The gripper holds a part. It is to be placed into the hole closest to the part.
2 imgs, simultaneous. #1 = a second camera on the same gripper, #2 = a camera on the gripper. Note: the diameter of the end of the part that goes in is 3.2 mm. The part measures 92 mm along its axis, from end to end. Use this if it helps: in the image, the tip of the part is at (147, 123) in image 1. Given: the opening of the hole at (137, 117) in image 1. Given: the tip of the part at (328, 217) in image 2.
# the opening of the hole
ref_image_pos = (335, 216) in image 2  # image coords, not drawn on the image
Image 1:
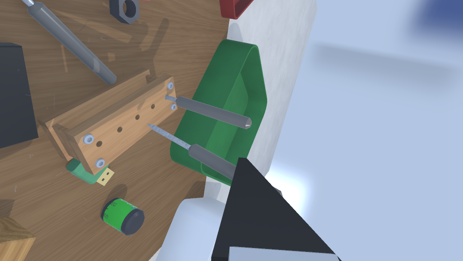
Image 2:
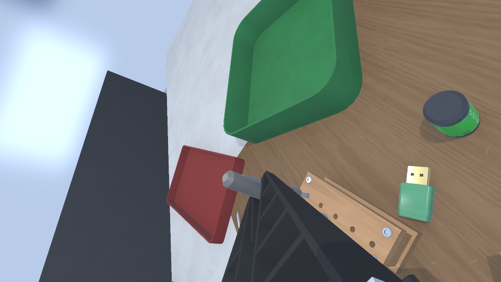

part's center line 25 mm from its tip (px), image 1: (179, 141)
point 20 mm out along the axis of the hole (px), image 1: (161, 126)
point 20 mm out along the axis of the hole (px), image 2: (317, 213)
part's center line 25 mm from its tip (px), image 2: (307, 209)
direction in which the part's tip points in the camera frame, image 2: [0.70, 0.39, 0.60]
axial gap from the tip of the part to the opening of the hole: 11.2 mm
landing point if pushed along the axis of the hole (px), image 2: (338, 219)
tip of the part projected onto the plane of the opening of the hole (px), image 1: (134, 118)
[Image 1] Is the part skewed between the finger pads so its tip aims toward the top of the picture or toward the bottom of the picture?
up
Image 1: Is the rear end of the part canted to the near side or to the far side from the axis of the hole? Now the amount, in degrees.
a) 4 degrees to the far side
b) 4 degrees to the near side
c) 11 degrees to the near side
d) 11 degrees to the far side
a
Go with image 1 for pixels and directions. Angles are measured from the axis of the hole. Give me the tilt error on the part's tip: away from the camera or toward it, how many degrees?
Toward the camera, 4°
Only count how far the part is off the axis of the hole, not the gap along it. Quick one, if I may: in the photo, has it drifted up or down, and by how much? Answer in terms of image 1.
Down, 1.7 mm
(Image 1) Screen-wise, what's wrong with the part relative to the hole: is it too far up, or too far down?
It's too far down on the screen.
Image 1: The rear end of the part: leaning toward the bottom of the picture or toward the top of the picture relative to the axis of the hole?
down
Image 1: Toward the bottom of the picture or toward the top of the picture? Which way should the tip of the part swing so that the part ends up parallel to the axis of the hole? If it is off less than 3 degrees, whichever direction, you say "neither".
down
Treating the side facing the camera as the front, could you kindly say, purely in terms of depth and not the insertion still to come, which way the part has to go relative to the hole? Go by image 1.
Toward the back
